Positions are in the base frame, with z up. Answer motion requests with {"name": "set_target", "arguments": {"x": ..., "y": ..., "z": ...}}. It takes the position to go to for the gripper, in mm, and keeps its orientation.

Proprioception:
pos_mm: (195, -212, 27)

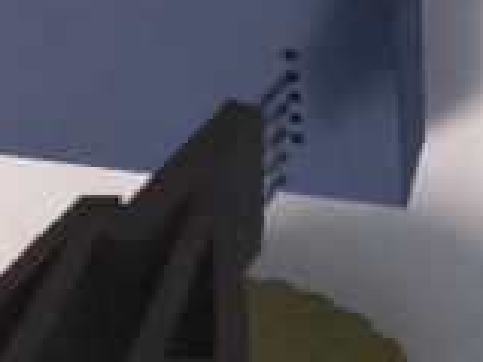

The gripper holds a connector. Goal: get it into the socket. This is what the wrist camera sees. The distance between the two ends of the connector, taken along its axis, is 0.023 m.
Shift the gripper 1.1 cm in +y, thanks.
{"name": "set_target", "arguments": {"x": 195, "y": -201, "z": 27}}

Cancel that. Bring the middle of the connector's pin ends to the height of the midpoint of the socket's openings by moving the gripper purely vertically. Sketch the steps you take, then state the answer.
Now at (195, -212, 27)
Move by (0, 0, -2)
x: 195 + 0 = 195
y: -212 + 0 = -212
z: 27 - 2 = 25
=> {"name": "set_target", "arguments": {"x": 195, "y": -212, "z": 25}}
